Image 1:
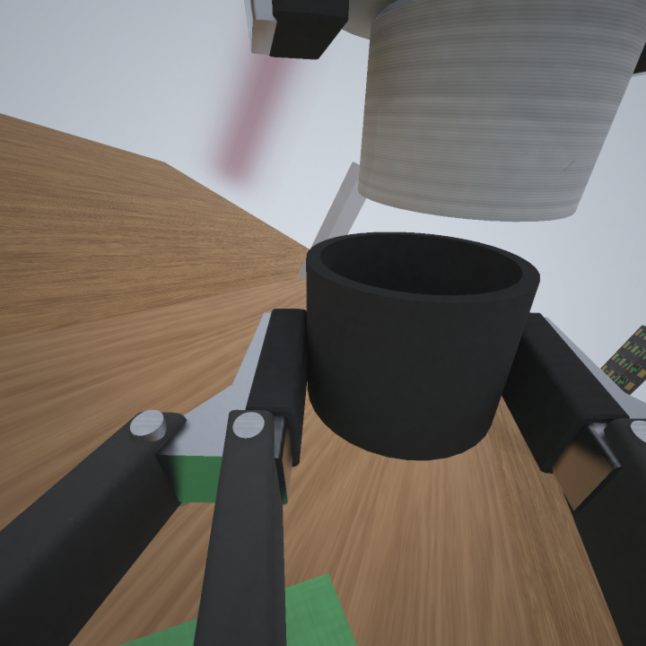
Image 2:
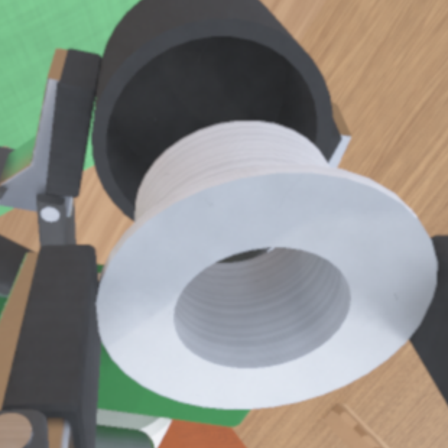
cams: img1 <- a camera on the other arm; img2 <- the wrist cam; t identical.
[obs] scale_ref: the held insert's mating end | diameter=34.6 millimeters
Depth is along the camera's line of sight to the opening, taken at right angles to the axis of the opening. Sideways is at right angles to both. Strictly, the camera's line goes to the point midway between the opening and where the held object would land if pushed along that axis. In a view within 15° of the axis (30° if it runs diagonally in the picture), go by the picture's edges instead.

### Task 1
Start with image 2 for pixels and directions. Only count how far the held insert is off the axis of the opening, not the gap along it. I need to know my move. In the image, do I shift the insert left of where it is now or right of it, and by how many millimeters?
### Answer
Left of it, 0.7 mm
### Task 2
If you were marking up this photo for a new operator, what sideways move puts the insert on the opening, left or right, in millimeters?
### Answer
Left, 0.7 mm
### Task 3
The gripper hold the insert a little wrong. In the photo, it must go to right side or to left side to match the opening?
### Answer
Left side
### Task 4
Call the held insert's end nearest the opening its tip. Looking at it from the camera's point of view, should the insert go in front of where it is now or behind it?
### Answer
front
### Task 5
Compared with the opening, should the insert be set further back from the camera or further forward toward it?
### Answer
Further forward
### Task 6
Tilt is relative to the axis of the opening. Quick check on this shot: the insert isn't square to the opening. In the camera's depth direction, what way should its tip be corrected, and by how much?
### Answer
Away from the camera, 3.4°
